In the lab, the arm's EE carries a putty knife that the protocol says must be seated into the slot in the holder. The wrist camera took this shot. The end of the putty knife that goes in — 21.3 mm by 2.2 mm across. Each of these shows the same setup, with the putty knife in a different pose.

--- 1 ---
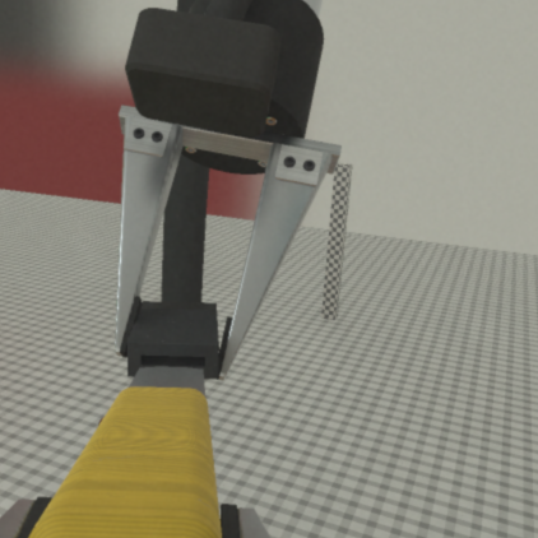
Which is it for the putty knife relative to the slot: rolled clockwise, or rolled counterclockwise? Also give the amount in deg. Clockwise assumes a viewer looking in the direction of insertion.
0 degrees
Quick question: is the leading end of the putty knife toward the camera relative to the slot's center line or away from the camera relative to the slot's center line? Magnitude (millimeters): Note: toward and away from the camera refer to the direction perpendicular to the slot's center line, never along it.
1.9 mm away
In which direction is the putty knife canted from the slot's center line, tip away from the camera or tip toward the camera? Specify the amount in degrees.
12 degrees away
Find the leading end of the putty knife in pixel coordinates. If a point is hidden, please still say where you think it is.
[172, 368]

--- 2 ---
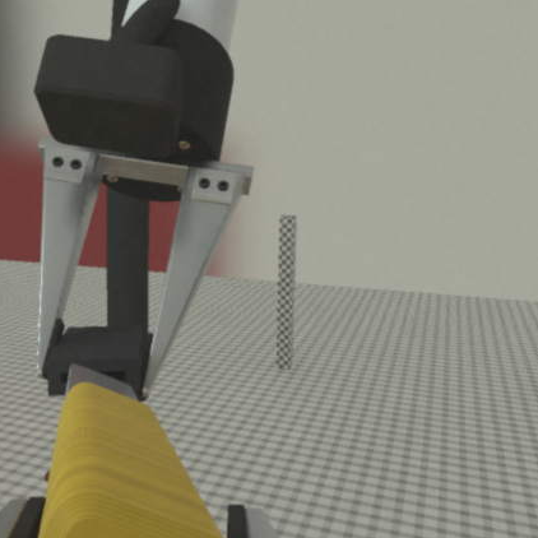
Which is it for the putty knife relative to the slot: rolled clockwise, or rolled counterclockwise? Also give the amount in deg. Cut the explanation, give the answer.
24 degrees clockwise
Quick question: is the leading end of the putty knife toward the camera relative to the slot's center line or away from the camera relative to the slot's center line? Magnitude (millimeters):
2.3 mm toward
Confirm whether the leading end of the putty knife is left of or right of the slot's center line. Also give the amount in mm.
2.0 mm right
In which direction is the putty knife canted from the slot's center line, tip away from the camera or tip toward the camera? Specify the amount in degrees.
9 degrees away
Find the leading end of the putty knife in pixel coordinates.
[99, 374]

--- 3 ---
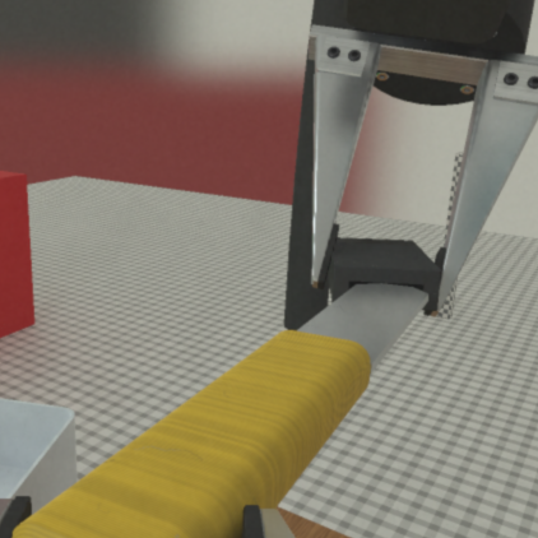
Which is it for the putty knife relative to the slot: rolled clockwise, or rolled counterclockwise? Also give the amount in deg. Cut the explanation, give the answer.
0 degrees
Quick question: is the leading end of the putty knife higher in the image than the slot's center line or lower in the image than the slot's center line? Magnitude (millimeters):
1.0 mm higher
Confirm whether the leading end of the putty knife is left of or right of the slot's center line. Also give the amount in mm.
3.2 mm right
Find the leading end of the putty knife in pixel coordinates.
[397, 286]

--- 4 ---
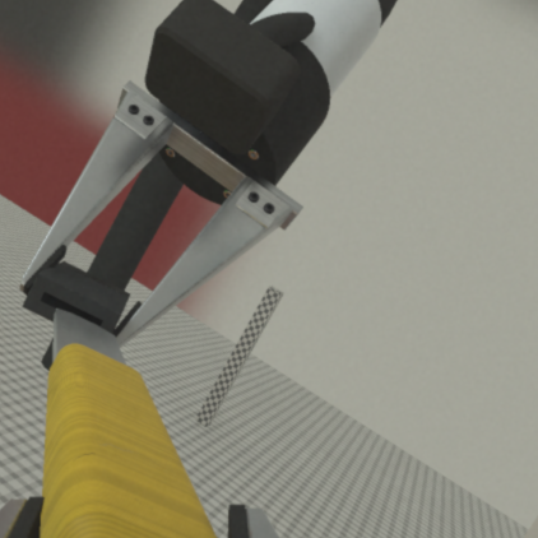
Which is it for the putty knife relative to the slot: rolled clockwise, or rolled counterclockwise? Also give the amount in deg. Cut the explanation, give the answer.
1 degree clockwise
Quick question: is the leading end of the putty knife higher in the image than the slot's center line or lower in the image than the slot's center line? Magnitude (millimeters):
3.2 mm lower
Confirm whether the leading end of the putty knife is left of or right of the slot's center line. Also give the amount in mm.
4.3 mm right
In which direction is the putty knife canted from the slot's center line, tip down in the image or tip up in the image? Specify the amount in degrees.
1 degree up
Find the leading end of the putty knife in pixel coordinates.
[83, 320]
